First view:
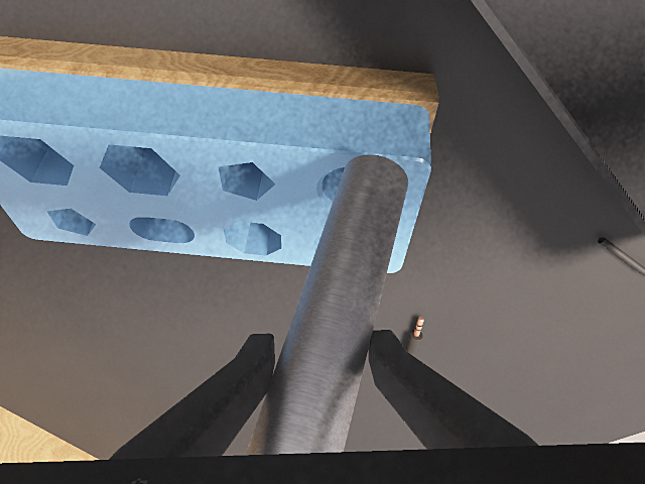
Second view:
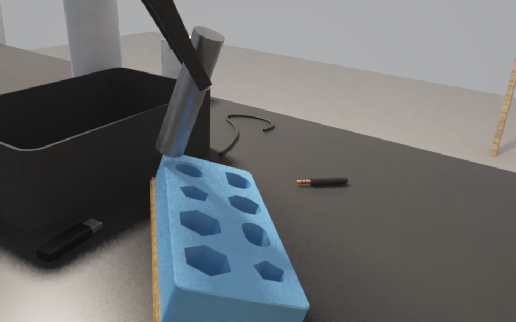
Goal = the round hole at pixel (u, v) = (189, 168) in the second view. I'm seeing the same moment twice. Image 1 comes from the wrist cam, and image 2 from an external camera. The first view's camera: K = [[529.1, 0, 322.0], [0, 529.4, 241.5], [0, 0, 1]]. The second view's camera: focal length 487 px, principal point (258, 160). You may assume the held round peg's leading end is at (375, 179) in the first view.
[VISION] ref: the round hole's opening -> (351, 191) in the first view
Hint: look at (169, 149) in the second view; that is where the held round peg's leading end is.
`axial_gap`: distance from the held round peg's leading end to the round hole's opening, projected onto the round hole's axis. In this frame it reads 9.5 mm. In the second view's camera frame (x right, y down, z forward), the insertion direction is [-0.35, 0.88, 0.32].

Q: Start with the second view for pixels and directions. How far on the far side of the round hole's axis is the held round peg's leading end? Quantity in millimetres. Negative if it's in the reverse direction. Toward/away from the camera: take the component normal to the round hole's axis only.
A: 3.7

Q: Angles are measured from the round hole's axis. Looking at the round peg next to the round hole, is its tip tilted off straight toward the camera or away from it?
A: Its tip is tilted off away from the camera.

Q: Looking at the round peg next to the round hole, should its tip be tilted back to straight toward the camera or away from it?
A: Its tip should be tilted back toward the camera.

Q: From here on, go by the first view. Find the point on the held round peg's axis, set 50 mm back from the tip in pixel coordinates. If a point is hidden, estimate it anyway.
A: (339, 299)

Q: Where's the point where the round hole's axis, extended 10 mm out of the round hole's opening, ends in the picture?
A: (350, 211)

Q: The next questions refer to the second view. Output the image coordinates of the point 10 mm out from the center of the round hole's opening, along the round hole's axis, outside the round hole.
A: (193, 158)

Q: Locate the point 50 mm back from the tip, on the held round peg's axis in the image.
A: (188, 96)

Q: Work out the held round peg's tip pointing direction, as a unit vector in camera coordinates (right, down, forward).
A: [-0.36, 0.80, 0.48]

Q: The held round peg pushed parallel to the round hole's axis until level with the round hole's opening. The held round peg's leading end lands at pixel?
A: (166, 159)

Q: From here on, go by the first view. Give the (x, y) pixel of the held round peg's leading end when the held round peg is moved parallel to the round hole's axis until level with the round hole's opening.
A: (376, 159)
